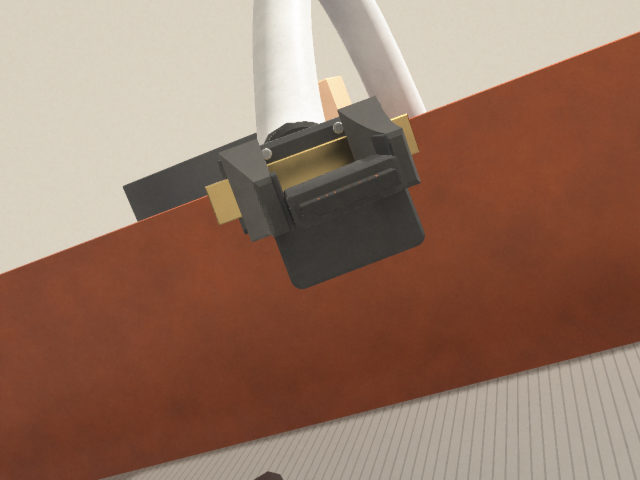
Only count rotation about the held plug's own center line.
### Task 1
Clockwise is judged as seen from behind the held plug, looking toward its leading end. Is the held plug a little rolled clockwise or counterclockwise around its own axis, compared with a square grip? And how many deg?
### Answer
Clockwise, 2 degrees

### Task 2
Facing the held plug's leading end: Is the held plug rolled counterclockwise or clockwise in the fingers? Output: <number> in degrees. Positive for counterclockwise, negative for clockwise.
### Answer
2
